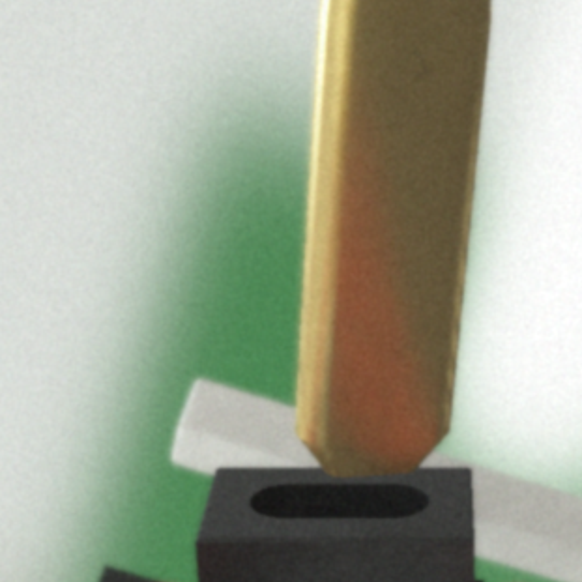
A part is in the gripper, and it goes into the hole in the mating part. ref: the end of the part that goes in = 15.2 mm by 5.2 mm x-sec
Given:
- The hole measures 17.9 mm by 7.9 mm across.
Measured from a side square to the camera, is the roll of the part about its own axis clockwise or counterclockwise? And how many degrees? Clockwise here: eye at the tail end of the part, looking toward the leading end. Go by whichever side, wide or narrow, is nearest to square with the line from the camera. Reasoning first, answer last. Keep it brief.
Across its leading end, its midline runs from (324, 471) to (415, 465)
Square to the camera, that would run from (323, 464) to (417, 472)
So it's rolled about 18° counterclockwise
Final answer: counterclockwise, 18°
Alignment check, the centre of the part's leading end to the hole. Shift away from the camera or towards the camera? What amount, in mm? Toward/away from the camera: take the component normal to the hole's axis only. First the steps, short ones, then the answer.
Leading end at (370, 468), hole at (339, 500)
Gap along the axis ≈ 5.3 mm
Pushed straight in, it lands at (371, 518)
Its miss has a component of 18.2 px towards the camera
Scale that way ≈ 4.5 px/mm
Offset = 18.2 / 4.5 = 4.0 mm
Final answer: away, 4.0 mm
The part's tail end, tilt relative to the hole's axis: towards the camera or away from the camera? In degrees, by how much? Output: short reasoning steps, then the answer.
If it were straight, the part would be seen about 65° from end-on
It's seen about 65° from end-on
Its tail end leans 65 - 65 = 0°
Final answer: 0°
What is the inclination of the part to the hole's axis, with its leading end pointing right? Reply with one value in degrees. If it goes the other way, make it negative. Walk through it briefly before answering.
Leading end at (370, 468)
30 mm back along its center line: (394, 161)
If it were straight, that would be at (365, 160)
The difference has a component of 29.7 px right
At about 11.33 px/mm, that's 29.7 / 11.33 = 2.6 mm
Its tail end leans asin(2.6 / 30) = 5° that way, so its leading end points left
Final answer: -5
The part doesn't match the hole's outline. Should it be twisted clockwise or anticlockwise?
clockwise
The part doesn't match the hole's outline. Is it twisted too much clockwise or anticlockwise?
anticlockwise
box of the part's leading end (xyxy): [324, 459, 416, 477]
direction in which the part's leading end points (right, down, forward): [-0.09, 0.90, 0.42]
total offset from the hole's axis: 5.1 mm
